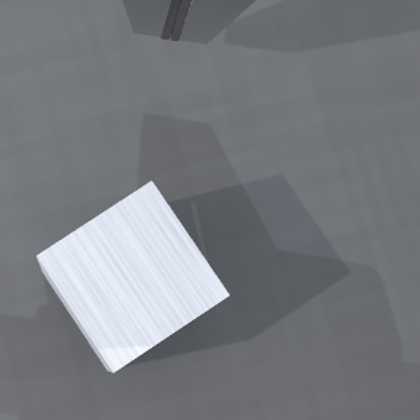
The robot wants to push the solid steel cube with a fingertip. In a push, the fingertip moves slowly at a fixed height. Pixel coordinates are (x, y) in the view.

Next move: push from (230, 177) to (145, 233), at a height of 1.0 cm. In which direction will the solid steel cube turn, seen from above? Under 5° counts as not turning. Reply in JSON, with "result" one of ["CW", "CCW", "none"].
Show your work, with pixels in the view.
In the view, it goes mostly left.
The center of mass is at (127, 282).
The push's line passes above the center of mass.
Pushing left, above the center of mass, turns it counterclockwise.
Answer: {"result": "CCW"}
